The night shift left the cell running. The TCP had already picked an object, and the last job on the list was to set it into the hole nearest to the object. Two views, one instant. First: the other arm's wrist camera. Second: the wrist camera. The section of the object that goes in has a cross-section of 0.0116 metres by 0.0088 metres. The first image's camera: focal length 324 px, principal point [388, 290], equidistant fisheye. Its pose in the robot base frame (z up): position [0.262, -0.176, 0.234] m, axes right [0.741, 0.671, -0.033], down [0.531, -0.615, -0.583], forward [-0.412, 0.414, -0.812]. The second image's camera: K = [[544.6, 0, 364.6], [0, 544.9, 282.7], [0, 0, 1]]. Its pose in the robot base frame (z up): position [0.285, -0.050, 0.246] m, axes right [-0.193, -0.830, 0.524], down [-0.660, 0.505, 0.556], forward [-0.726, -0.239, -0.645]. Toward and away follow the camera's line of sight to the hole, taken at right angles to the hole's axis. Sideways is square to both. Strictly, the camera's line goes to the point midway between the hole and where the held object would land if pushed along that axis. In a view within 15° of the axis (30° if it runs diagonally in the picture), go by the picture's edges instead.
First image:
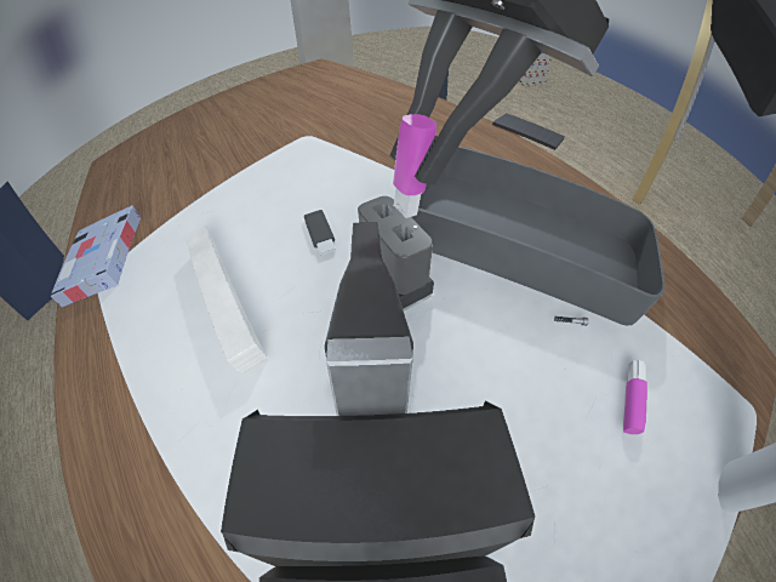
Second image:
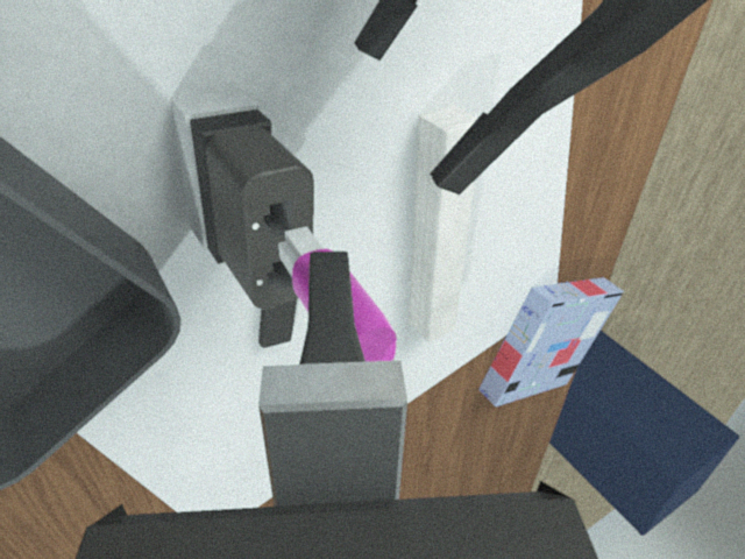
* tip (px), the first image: [405, 210]
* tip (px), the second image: [296, 245]
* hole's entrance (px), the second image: [281, 219]

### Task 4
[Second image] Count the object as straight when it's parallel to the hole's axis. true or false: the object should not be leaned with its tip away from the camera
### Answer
true

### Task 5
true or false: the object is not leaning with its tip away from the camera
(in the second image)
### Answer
false
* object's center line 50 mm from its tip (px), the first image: [419, 121]

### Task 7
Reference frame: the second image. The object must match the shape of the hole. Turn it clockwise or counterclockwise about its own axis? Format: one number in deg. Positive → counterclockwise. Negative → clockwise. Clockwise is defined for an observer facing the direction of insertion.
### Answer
-1.5

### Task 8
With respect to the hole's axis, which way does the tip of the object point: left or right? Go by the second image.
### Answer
right
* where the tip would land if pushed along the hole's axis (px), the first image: [404, 231]
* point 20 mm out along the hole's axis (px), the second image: [310, 252]
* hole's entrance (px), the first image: [402, 232]
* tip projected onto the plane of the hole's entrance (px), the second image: [275, 221]
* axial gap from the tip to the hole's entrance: 15.0 mm
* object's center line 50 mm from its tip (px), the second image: [371, 353]
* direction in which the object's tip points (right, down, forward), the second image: [-0.43, -0.54, 0.72]
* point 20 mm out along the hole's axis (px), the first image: [402, 204]

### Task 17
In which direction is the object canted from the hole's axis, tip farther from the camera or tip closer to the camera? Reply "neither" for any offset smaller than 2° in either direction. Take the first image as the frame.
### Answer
neither

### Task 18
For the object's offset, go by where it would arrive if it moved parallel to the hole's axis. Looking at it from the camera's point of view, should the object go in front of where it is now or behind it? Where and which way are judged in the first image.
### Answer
front

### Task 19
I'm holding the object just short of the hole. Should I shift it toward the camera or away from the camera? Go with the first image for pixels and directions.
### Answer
I should shift it toward the camera.
